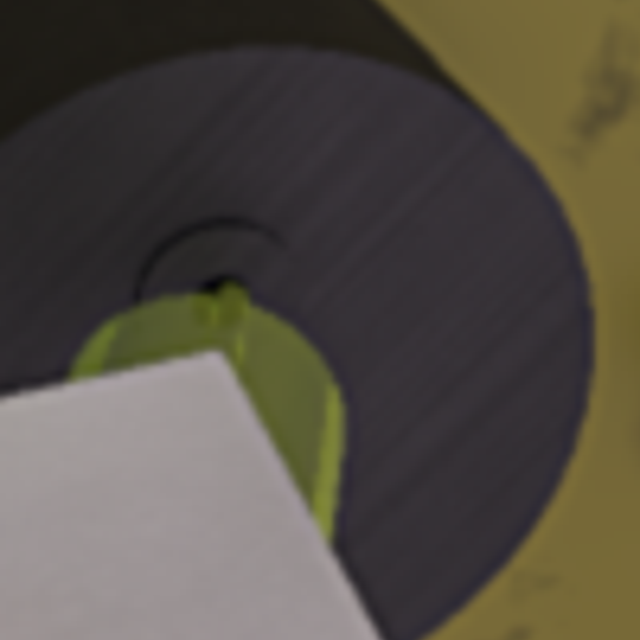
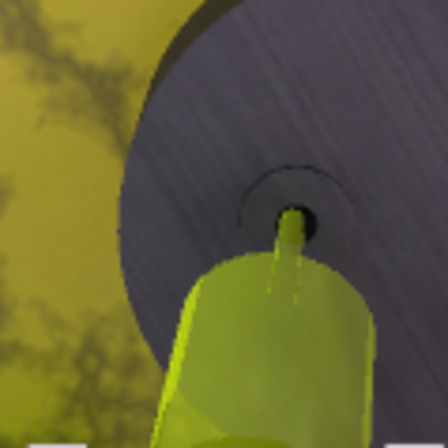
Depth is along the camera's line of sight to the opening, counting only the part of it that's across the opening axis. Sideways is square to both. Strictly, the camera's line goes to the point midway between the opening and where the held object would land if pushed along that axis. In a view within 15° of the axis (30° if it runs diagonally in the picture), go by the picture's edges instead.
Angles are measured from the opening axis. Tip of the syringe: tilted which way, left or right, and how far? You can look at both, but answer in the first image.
17° to the right

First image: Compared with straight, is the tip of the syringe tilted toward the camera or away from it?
The tip is tilted 11° away from the camera.

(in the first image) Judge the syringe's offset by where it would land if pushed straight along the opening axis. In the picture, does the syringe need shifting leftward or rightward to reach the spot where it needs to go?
It needs shifting leftward.

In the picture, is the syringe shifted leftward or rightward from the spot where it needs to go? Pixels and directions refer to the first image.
It's shifted rightward.
